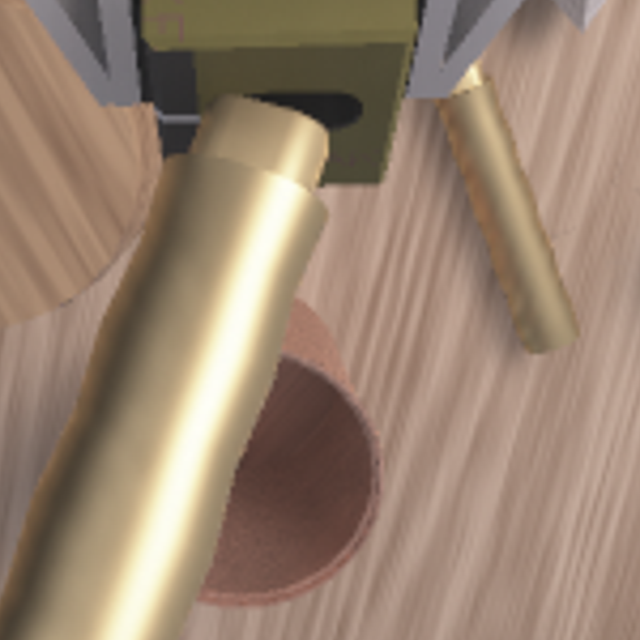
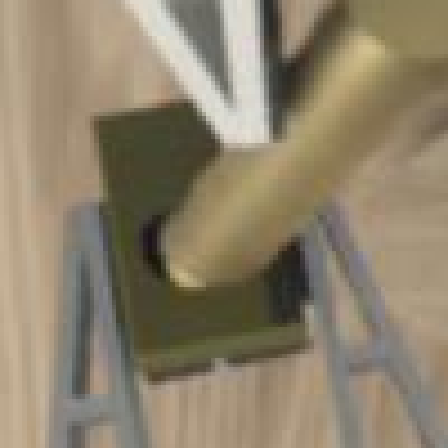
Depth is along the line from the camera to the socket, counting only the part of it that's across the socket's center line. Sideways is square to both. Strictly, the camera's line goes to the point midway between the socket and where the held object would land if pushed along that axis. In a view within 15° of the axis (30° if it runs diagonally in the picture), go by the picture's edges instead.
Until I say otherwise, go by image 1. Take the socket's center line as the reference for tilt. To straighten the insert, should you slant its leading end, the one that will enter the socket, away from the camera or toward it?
toward

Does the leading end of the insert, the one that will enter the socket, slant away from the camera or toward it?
away

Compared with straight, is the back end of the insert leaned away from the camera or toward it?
Toward the camera

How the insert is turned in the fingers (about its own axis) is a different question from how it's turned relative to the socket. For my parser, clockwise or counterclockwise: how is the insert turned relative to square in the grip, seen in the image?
counterclockwise

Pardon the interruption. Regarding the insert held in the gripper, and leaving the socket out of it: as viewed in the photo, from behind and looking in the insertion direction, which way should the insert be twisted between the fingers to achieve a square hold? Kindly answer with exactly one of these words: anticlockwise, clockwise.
clockwise

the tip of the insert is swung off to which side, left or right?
right

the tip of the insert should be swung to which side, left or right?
left

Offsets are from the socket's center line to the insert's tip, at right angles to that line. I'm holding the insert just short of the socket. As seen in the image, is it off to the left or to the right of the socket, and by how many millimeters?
To the left, 2 mm

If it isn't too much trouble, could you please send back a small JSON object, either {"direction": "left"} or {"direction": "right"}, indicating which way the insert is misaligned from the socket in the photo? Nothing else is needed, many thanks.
{"direction": "left"}

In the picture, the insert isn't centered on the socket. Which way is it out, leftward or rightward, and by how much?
Leftward, 2 mm

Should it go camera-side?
No.
